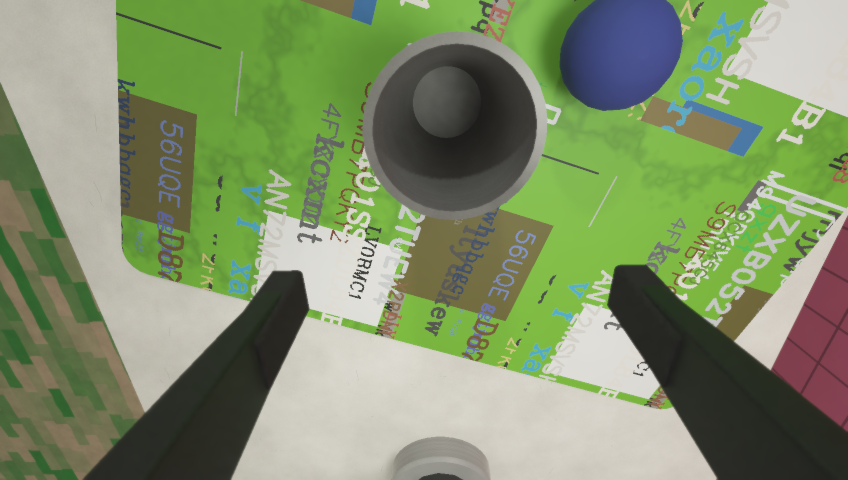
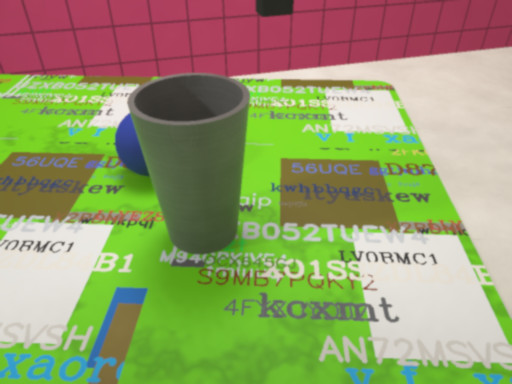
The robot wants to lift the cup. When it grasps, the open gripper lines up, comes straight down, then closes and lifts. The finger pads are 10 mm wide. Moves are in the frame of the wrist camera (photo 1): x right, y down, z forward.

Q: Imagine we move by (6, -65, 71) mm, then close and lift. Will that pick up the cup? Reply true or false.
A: true

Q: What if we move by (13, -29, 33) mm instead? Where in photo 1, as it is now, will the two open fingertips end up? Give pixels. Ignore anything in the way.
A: (371, 195) and (603, 190)

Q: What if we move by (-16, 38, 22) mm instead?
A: (277, 397) and (526, 396)

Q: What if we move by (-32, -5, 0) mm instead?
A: (188, 273) and (488, 268)

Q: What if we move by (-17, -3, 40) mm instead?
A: (292, 269) and (511, 265)
